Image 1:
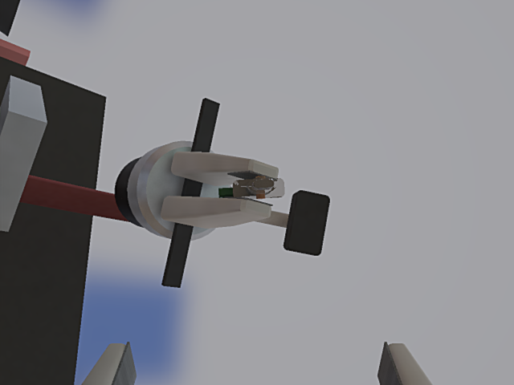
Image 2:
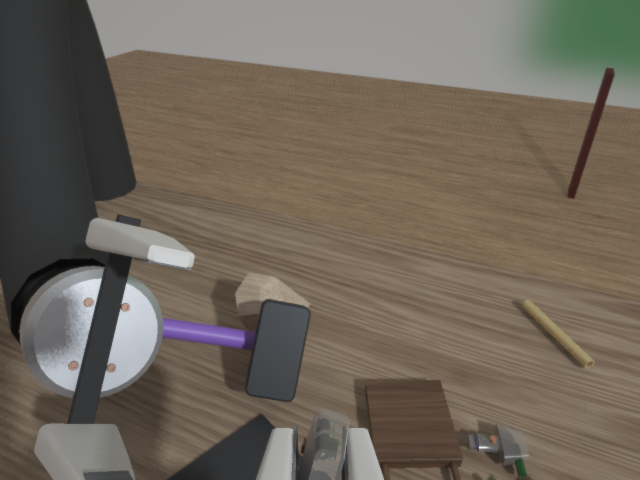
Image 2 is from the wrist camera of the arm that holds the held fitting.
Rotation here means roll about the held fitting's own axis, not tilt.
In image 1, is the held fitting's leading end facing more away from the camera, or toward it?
toward
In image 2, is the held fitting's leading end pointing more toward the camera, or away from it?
away
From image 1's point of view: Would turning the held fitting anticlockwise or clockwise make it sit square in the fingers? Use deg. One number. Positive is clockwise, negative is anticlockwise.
15
